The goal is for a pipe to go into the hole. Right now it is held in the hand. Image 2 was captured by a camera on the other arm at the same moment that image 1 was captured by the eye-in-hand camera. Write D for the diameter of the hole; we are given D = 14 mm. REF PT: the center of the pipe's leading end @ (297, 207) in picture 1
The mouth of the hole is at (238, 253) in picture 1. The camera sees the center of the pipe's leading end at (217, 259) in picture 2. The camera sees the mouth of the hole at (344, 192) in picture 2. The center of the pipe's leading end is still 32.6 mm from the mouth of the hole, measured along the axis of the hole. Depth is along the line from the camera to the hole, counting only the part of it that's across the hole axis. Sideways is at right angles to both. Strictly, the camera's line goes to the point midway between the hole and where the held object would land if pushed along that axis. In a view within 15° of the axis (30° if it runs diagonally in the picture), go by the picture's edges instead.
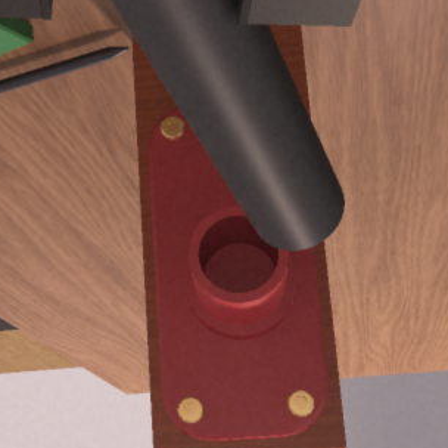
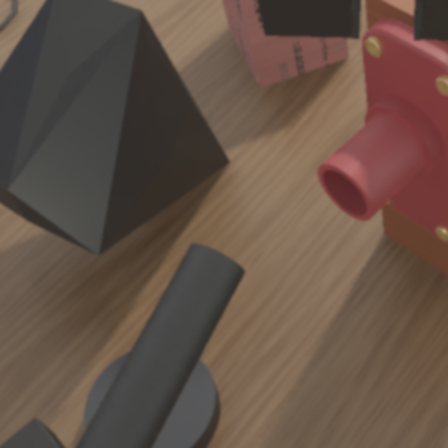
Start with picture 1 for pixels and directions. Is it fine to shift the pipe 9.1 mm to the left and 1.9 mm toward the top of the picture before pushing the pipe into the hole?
Not yet. Tilt the pipe's back end 15 degrees to the right and 10 degrees toward the bottom of the picture, pivoting on its leading end. Then make that move, and slide it straight in.
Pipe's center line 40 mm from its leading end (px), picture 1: (214, 51)
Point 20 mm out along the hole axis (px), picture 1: (235, 221)
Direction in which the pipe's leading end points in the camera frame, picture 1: [0.37, 0.46, 0.81]
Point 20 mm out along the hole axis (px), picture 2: (286, 248)
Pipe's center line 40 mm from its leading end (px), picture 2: (125, 426)
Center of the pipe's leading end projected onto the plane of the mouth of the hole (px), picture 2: (315, 168)
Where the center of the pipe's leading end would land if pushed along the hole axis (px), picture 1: (291, 262)

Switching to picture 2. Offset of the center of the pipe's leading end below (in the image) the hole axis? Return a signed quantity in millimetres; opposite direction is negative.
-8.9

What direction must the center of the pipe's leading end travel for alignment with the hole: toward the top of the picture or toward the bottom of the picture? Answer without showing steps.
Down
